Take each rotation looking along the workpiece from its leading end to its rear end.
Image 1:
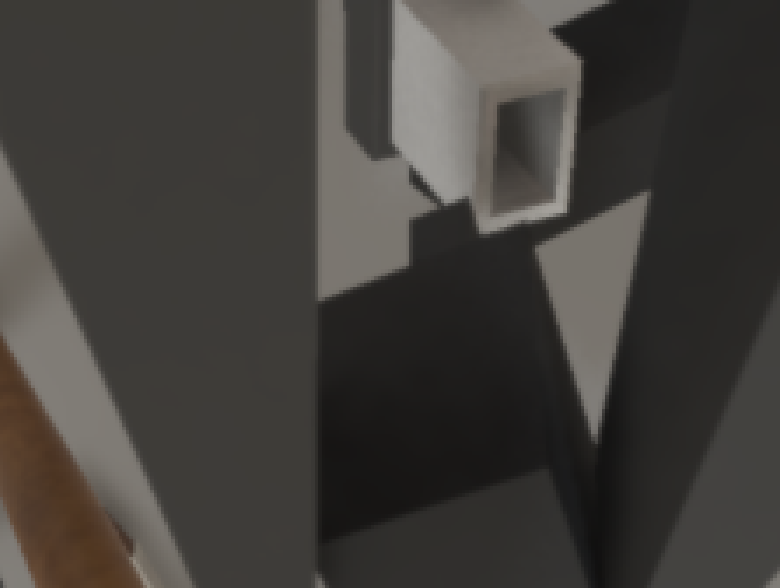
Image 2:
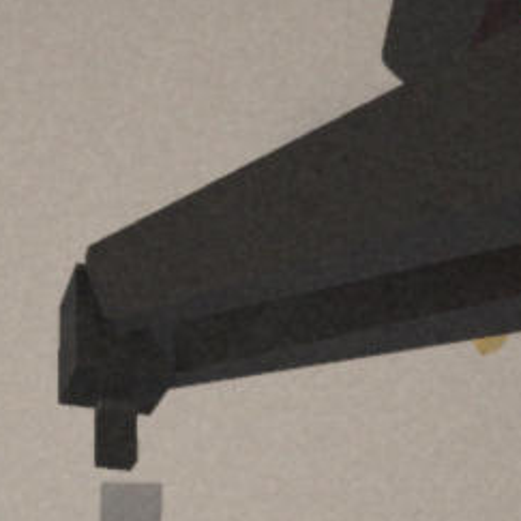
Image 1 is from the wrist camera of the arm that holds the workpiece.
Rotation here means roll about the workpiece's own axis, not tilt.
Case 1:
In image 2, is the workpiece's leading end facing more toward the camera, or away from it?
Toward
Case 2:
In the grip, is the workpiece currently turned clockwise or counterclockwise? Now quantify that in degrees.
Clockwise, 22 deg
